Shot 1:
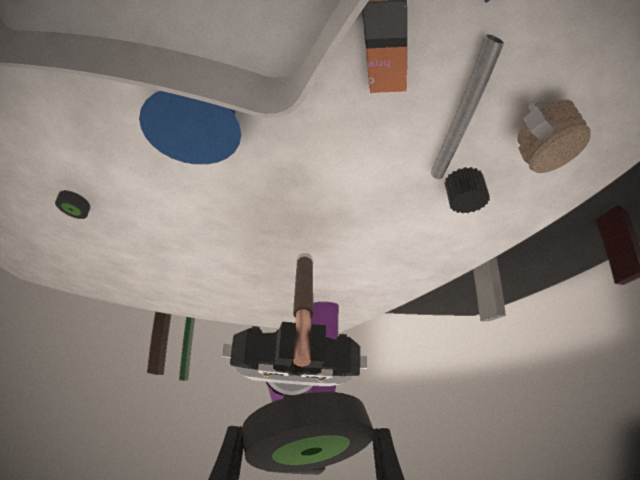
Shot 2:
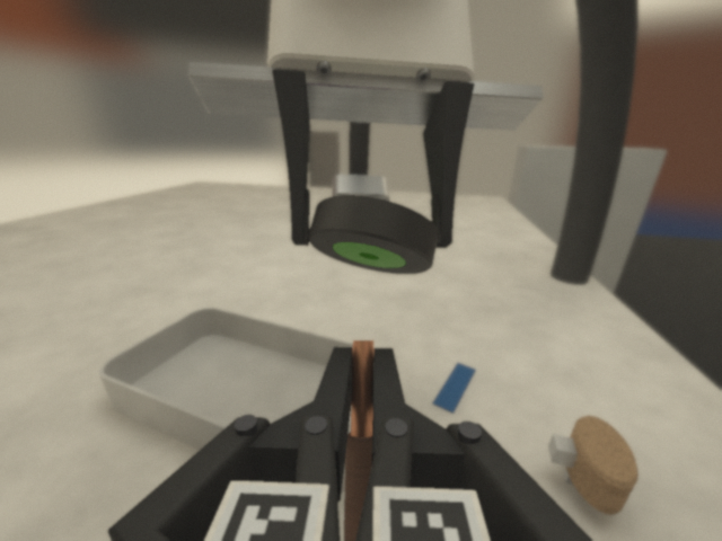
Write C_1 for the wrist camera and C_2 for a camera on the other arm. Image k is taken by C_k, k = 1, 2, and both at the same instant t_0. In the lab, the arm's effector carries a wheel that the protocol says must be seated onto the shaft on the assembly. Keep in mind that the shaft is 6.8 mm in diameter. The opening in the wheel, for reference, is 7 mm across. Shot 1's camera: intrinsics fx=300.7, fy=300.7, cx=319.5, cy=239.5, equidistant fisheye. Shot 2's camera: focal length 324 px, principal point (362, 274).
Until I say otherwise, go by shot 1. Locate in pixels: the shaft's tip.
(301, 361)
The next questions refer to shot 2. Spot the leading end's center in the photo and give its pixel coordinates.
(368, 256)
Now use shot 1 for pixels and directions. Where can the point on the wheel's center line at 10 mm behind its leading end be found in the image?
(310, 448)
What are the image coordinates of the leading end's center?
(304, 423)
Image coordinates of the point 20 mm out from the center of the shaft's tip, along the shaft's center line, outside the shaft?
(301, 404)
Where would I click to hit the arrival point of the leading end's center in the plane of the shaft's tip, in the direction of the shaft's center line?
(305, 362)
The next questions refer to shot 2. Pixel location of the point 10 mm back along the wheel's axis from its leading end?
(375, 228)
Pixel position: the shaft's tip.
(363, 340)
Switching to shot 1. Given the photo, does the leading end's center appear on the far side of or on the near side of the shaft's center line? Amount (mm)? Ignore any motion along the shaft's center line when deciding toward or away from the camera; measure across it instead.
0.5 mm to the far side
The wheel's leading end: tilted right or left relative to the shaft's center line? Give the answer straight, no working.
Left
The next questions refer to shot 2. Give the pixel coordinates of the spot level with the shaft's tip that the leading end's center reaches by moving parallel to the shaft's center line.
(367, 340)
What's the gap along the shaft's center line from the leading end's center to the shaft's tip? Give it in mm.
27.5 mm
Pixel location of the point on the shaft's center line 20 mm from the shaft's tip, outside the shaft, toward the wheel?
(364, 278)
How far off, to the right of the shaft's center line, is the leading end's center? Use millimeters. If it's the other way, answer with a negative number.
+1.3
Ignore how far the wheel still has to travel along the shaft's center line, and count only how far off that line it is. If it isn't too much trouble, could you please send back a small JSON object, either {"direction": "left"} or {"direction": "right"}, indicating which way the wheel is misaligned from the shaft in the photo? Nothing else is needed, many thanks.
{"direction": "right"}
